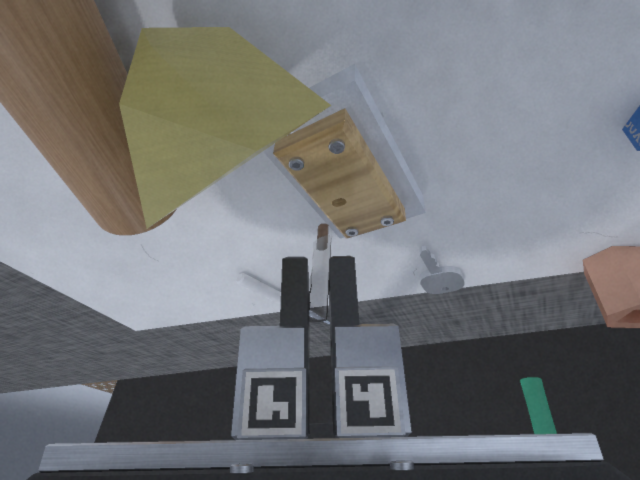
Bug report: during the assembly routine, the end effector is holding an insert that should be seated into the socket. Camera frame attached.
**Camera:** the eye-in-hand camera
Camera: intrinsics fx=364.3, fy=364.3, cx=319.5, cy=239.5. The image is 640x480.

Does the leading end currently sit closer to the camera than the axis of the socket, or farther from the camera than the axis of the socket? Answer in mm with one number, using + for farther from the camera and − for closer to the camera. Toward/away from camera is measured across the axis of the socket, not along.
5
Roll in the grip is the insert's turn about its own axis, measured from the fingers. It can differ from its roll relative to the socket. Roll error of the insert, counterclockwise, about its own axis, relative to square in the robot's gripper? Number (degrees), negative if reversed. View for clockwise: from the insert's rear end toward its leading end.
-25.3
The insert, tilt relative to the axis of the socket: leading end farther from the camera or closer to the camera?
closer
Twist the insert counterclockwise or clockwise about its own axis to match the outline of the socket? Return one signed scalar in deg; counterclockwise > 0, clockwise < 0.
-33.0
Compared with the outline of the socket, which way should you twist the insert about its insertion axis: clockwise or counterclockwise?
Twist it clockwise.
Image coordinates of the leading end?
(323, 225)
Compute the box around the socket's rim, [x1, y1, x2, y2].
[331, 198, 346, 206]
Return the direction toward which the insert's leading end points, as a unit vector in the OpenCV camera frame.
[0.06, -0.95, 0.32]
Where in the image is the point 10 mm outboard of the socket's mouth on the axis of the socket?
(338, 224)
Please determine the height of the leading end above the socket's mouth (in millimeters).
7
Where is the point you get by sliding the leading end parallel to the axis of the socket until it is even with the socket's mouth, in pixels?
(324, 210)
